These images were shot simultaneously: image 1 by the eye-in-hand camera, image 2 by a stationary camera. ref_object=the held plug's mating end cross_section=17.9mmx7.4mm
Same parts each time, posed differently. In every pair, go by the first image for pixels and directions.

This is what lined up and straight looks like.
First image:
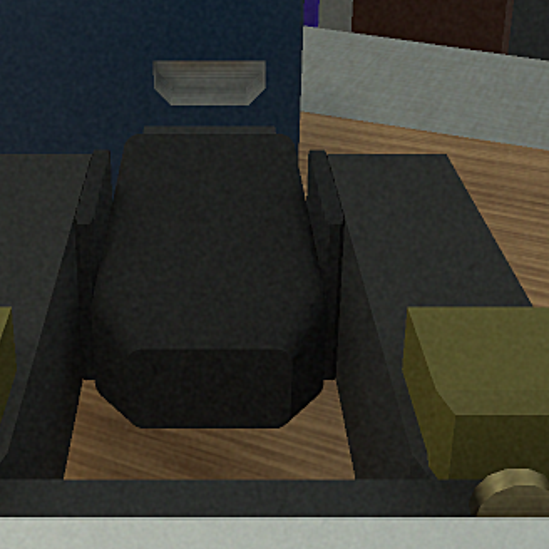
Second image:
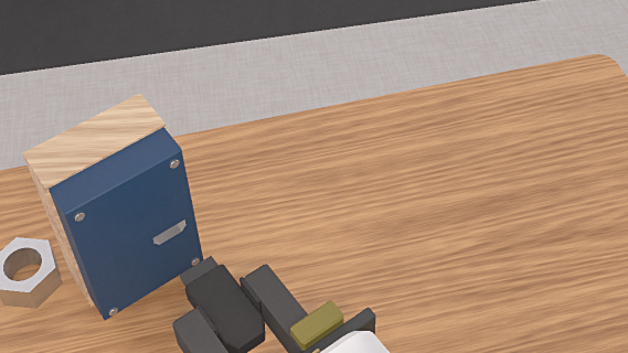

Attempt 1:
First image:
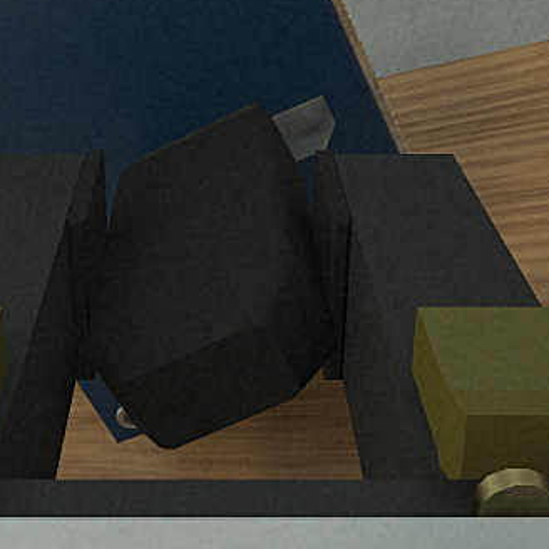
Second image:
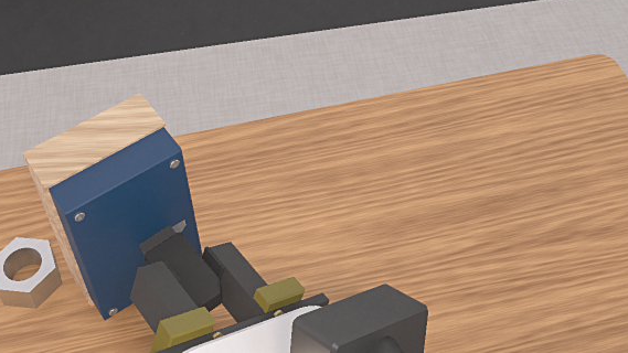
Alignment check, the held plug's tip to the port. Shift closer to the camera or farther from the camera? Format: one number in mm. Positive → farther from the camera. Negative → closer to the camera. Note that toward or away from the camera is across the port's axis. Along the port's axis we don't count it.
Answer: 0.0
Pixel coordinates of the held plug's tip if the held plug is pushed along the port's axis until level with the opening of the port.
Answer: [210, 148]
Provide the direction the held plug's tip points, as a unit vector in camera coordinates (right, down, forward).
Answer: [0.00, -0.33, 0.94]

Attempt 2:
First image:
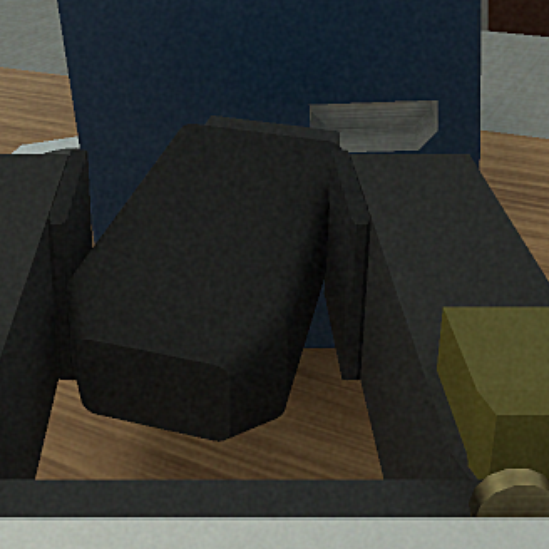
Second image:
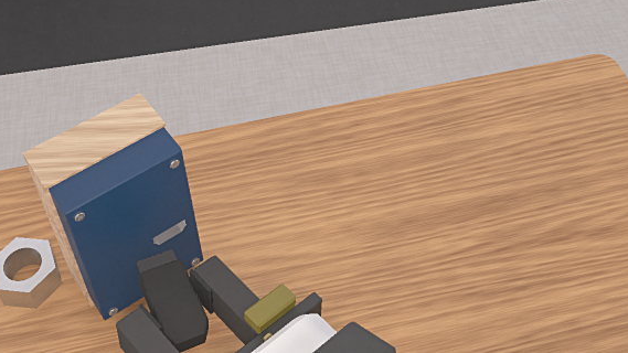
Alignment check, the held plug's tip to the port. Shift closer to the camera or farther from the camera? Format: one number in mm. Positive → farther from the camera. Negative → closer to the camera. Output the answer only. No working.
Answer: 1.7
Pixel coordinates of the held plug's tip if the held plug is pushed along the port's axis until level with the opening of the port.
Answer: [277, 116]
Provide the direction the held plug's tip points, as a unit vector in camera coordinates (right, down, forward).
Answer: [0.29, -0.35, 0.89]
